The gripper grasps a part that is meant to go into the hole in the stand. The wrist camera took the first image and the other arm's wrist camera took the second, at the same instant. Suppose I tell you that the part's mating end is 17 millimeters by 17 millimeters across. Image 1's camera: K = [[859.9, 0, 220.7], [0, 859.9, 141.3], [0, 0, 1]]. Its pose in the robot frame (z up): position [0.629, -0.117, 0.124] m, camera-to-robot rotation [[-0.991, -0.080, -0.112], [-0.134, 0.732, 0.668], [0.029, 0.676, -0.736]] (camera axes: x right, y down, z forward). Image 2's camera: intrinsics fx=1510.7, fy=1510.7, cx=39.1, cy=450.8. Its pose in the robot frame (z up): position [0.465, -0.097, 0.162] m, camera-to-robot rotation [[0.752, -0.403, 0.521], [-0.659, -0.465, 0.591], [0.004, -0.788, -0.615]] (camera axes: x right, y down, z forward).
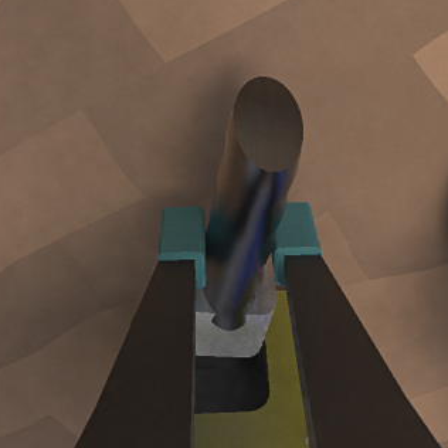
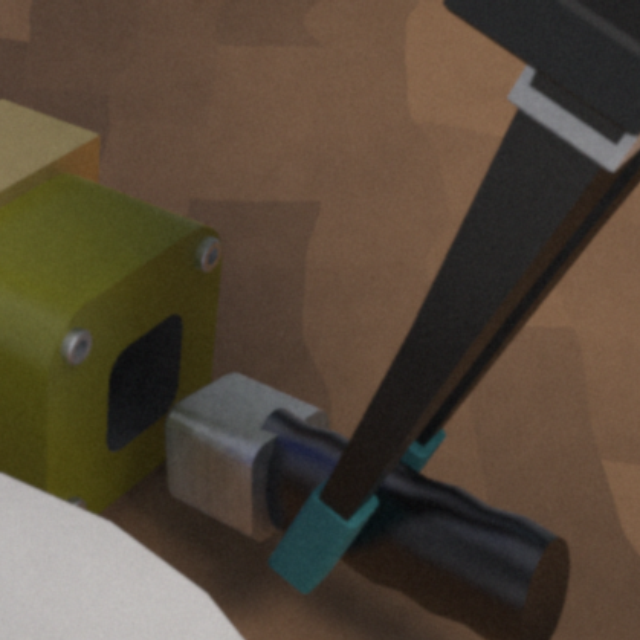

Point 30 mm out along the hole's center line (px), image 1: (216, 278)
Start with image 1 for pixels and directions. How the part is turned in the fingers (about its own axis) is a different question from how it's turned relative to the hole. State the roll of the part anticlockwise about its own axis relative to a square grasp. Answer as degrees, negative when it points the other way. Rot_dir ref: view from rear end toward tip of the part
-0.6
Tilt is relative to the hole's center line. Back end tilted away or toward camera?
toward
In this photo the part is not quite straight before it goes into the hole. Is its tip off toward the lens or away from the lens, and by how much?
Away from the lens, 7.3°
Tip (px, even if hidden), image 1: (217, 319)
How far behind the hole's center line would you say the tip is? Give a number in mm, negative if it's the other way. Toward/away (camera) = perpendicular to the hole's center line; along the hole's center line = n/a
+5
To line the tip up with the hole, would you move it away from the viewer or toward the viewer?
Toward
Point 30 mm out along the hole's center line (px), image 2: (310, 459)
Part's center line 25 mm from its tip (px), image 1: (235, 251)
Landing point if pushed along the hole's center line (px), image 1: (219, 350)
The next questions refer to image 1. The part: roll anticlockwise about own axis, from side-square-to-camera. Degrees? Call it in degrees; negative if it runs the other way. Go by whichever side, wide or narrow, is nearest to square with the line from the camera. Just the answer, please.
+14.1
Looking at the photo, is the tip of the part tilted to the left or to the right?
To the left.
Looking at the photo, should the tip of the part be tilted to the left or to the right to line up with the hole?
To the right.
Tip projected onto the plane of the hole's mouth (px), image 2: (144, 406)
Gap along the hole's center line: 11 mm
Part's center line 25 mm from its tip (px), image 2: (330, 495)
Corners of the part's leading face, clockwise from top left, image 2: (164, 410), (237, 368), (239, 455), (168, 499)
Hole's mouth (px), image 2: (145, 383)
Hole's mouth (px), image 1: (221, 370)
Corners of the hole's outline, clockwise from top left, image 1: (174, 332), (264, 328), (271, 410), (173, 414)
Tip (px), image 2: (203, 433)
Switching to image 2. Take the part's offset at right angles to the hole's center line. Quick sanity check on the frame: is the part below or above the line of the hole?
Below
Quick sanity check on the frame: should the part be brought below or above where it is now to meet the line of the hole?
Above
